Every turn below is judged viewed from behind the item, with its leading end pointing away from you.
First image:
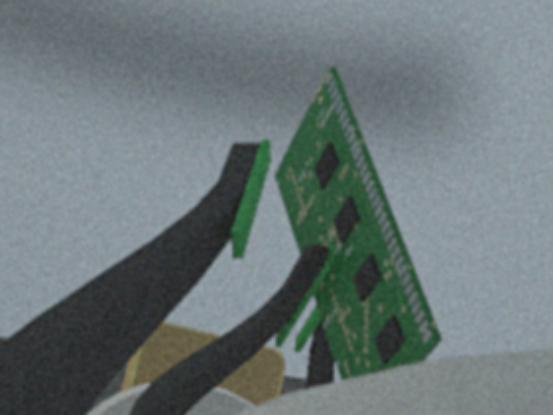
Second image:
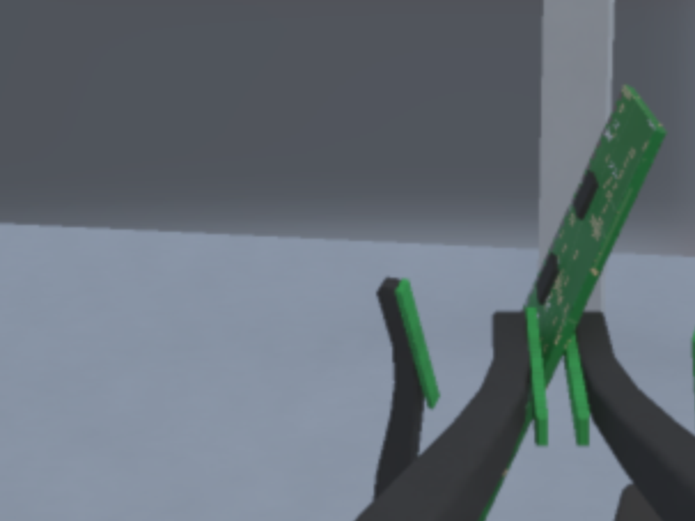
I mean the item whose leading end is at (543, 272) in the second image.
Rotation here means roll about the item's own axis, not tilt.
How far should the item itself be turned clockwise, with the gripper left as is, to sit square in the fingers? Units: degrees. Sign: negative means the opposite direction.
-23.1

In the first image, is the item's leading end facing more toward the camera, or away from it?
toward
